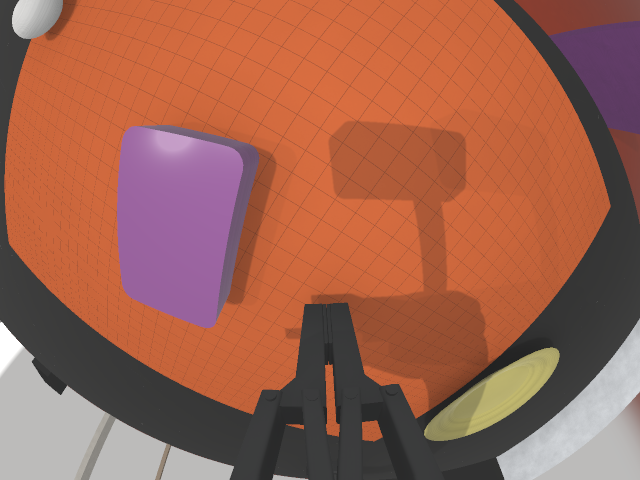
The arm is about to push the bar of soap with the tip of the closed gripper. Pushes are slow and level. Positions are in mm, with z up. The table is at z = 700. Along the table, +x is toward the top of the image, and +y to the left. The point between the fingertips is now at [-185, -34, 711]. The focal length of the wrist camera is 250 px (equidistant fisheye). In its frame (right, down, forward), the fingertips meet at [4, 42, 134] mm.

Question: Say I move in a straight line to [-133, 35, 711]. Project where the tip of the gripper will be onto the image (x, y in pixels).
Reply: [187, 229]

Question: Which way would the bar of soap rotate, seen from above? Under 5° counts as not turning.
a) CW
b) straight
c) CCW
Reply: b

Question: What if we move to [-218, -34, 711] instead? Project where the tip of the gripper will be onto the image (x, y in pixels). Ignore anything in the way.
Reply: [325, 353]

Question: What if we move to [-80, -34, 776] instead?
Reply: [349, 61]
